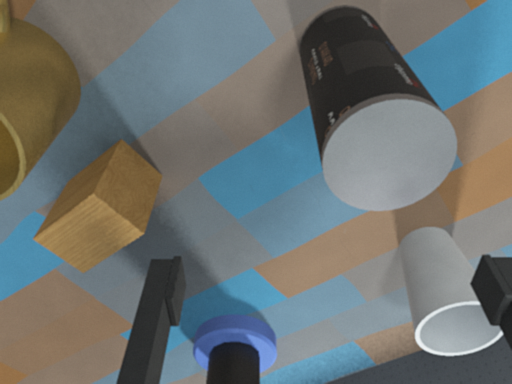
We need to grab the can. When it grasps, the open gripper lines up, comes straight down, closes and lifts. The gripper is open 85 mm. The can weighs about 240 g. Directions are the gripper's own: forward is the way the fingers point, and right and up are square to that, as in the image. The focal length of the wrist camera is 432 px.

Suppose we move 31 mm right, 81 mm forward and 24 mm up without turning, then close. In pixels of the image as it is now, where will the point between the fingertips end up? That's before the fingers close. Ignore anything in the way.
(385, 79)

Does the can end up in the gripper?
No.

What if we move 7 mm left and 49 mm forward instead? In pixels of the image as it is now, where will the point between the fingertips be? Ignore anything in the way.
(295, 174)

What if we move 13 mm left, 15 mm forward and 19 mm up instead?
(282, 187)

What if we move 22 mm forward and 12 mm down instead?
(318, 246)

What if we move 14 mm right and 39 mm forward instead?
(352, 189)

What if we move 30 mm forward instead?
(318, 205)

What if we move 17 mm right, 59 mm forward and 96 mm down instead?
(332, 311)
